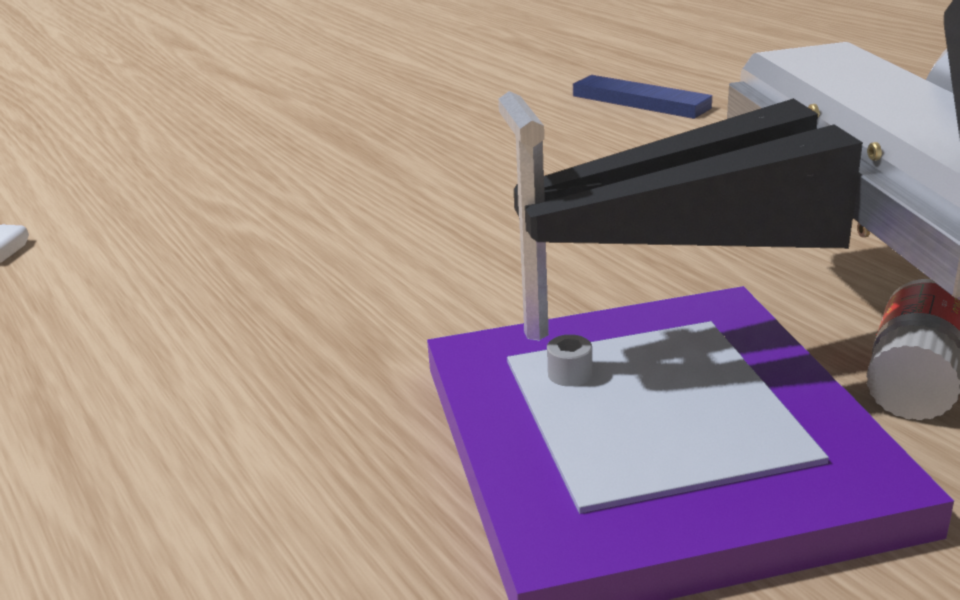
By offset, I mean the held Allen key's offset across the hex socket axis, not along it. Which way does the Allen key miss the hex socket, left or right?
left

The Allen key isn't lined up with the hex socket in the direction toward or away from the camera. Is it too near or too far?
Too far

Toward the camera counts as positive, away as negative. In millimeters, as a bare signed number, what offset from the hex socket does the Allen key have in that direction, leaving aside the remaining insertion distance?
-4.2
